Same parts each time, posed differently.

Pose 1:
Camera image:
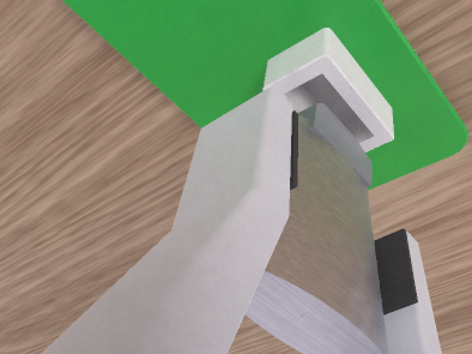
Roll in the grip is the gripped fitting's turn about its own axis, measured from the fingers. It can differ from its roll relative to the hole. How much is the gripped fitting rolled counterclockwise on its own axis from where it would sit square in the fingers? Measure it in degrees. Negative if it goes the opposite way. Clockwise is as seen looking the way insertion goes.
1
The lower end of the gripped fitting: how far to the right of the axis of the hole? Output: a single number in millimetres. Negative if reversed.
-0.2
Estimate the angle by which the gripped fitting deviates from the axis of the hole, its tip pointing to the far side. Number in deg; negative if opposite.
-2
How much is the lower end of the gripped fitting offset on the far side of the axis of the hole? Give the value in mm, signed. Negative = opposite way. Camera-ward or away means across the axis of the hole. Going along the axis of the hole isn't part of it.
0.3
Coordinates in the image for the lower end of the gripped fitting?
(329, 124)
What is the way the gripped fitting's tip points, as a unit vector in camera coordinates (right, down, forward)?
[0.09, -0.73, 0.68]

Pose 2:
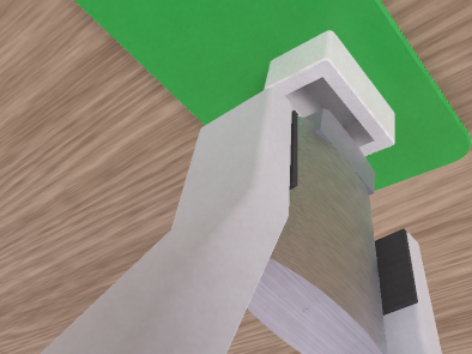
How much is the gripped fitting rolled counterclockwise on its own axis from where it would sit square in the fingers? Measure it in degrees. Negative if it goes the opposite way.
0
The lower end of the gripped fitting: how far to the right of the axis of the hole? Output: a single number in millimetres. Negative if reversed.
1.1
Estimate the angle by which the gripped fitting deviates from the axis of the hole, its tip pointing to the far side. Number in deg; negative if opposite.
3
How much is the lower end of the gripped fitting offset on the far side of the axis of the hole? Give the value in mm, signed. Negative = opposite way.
2.4
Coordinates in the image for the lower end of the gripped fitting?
(333, 132)
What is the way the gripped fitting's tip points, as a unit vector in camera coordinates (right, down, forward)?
[0.11, -0.68, 0.73]

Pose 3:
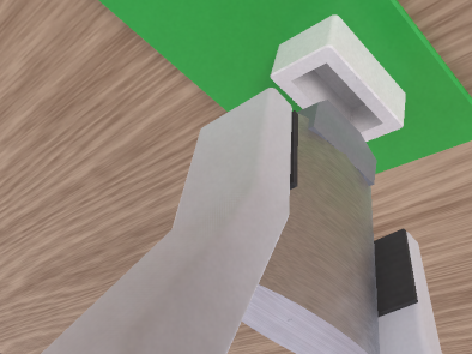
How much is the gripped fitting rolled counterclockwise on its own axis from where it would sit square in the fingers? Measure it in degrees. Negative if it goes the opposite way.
3
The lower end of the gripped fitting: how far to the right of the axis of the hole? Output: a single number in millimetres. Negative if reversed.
0.0
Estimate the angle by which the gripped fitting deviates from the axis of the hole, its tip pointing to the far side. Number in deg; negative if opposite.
0
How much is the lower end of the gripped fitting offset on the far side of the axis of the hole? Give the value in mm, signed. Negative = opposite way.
0.0
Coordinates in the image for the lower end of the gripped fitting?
(334, 120)
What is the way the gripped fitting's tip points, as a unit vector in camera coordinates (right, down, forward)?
[0.16, -0.77, 0.62]

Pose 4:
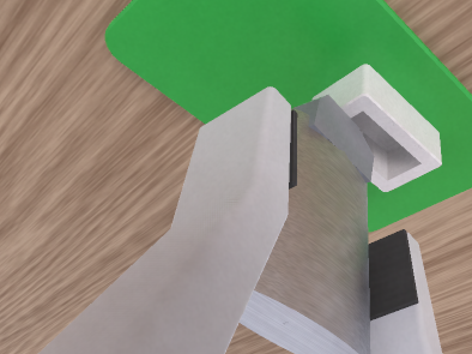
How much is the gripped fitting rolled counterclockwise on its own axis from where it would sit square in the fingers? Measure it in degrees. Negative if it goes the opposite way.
0
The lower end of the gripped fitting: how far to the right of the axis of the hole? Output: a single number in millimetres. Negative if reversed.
-10.3
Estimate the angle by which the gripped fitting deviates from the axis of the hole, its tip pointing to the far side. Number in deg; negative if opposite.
-7
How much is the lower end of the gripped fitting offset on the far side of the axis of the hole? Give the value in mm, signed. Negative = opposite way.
-11.1
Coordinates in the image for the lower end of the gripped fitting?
(333, 114)
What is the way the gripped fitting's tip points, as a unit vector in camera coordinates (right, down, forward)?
[0.17, -0.80, 0.57]

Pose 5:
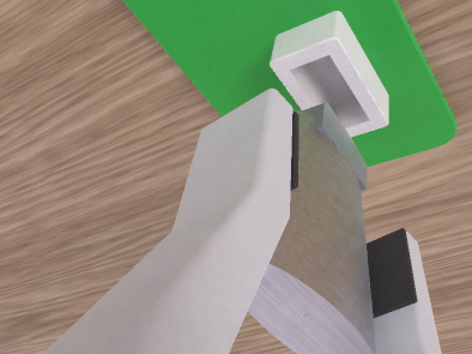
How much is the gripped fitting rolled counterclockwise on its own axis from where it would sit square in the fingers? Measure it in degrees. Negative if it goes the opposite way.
-7
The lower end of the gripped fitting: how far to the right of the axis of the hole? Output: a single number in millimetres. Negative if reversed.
0.2
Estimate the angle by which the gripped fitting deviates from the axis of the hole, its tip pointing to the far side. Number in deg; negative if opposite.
0
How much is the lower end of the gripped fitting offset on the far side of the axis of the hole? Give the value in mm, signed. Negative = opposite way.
-0.2
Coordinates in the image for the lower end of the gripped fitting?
(329, 124)
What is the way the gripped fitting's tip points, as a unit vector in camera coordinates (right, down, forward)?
[0.09, -0.73, 0.68]

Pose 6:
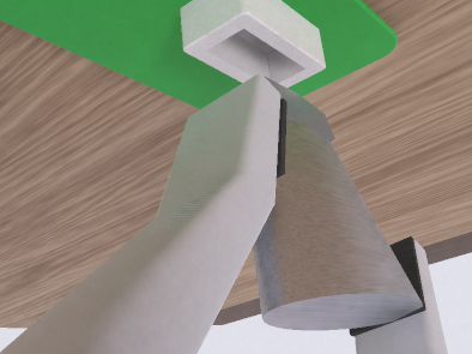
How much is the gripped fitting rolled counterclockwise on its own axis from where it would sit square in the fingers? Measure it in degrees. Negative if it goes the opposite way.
7
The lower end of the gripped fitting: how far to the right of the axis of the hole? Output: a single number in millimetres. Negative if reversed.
1.7
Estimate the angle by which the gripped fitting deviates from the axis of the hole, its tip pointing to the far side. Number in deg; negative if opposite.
6
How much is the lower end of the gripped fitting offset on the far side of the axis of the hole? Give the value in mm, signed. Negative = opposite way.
-1.0
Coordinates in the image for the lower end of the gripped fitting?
(270, 91)
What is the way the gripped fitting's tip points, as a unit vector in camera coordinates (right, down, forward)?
[-0.32, -0.82, 0.47]
